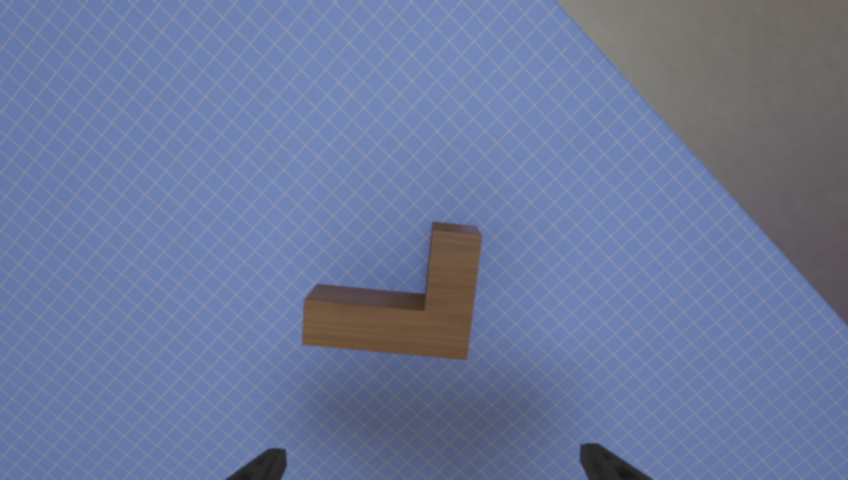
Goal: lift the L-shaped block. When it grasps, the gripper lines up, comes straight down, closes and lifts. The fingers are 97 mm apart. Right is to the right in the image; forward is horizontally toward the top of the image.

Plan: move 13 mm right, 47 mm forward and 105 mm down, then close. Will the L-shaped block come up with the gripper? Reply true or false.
true

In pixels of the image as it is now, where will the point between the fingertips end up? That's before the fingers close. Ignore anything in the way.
[454, 249]

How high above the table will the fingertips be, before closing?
7 mm

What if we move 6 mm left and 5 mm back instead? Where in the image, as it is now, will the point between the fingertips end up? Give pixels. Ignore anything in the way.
[415, 467]

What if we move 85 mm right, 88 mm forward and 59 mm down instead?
[634, 175]

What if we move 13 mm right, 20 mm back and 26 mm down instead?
[464, 456]
